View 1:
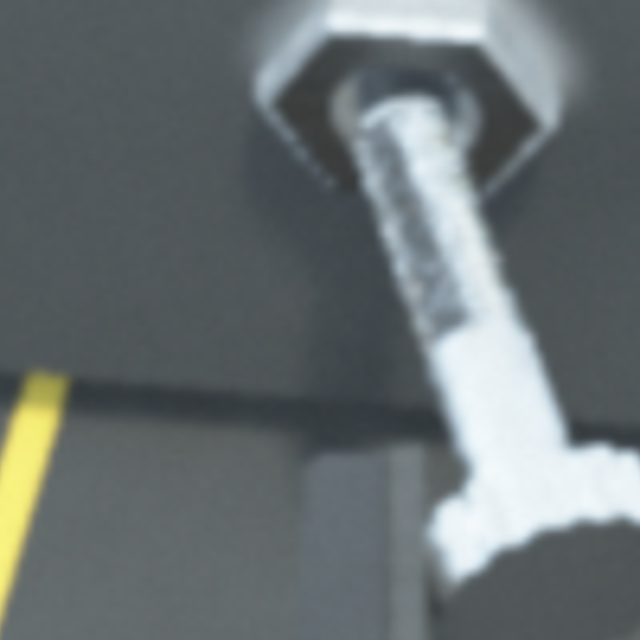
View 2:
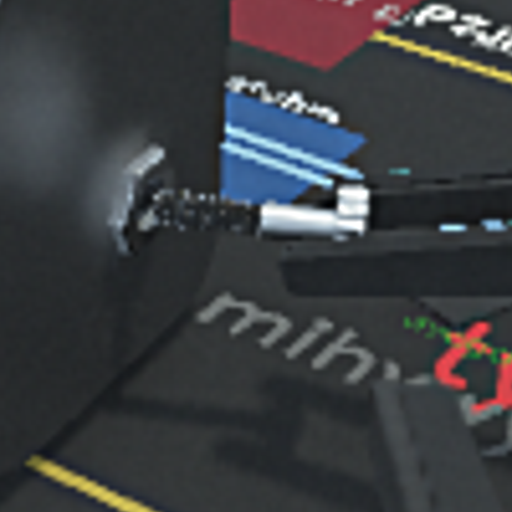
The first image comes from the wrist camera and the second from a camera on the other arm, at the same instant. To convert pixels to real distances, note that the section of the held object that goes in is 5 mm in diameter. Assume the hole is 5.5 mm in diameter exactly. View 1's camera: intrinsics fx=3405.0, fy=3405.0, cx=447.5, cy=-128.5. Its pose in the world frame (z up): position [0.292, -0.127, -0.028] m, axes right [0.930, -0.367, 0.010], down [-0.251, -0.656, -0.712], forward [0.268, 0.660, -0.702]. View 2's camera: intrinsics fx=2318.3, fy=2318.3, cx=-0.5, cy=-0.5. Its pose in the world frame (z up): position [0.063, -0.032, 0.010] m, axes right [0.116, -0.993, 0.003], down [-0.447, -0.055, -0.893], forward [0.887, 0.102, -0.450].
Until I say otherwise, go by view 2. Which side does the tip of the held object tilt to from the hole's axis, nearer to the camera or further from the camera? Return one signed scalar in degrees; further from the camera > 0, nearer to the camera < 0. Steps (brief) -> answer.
If it were straight, the held object would be seen about 66° from end-on
It's seen about 84° from end-on
Its back end leans 84 - 66 = 18° further from the camera, so its tip points nearer to the camera
So: -18
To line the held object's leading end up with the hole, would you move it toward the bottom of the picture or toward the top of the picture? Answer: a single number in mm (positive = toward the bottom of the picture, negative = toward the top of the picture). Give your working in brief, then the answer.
Tip at x=156, y=206, hole at x=150, y=204
Gap along the axis ≈ 1.0 mm
Pushed straight in, it lands at x=150, y=204
Its miss has a component of 0.5 px toward the bottom of the picture
Scale that way ≈ 7.36 px/mm
Offset = 0.5 / 7.36 = 0.1 mm
So: -0.1
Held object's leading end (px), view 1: x=400, y=130
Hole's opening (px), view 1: x=405, y=116
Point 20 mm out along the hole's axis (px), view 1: x=360, y=441
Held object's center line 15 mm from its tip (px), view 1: x=483, y=365
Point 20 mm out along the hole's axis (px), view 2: x=281, y=248
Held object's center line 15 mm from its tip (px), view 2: x=266, y=220
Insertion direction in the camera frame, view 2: [-0.83, -0.25, 0.49]
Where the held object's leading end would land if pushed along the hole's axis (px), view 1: x=402, y=115
